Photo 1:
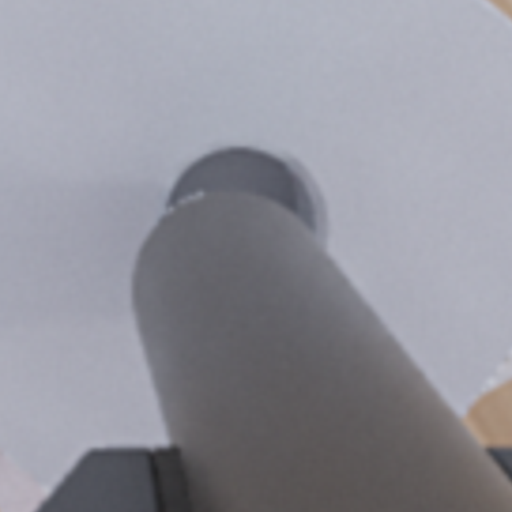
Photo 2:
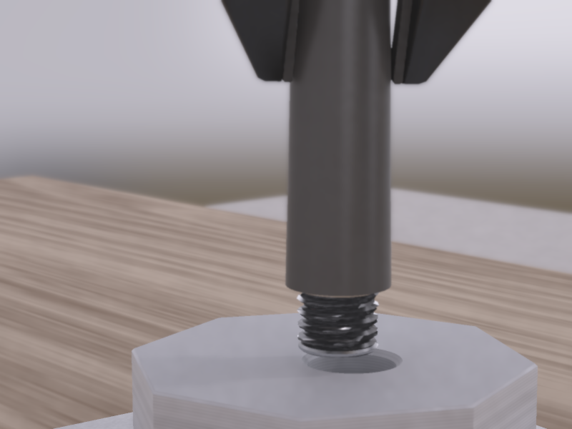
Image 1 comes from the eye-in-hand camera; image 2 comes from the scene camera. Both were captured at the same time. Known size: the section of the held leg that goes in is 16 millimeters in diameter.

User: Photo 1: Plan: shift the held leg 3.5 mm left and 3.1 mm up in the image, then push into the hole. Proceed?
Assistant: No. That move goes the wrong way. Shift the held leg 3.5 mm right and 3.1 mm up in the image. Then push it straight in.
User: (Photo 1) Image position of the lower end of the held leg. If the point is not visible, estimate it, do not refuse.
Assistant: [215, 260]
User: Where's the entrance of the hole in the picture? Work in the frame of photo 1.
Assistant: [241, 226]
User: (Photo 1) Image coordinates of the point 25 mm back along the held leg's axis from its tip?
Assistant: [251, 331]
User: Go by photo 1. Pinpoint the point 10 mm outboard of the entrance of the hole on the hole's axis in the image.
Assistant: [255, 247]
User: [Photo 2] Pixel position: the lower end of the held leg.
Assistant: [337, 348]
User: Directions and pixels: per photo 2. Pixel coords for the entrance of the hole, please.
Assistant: [352, 359]
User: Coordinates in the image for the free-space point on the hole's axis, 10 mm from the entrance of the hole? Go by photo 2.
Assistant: [352, 310]
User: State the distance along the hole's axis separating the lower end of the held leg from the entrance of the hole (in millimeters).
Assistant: 3.3
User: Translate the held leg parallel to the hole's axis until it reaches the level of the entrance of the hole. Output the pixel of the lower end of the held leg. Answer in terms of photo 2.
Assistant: [337, 364]
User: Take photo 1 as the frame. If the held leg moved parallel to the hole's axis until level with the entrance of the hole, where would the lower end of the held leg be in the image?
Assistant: [211, 253]
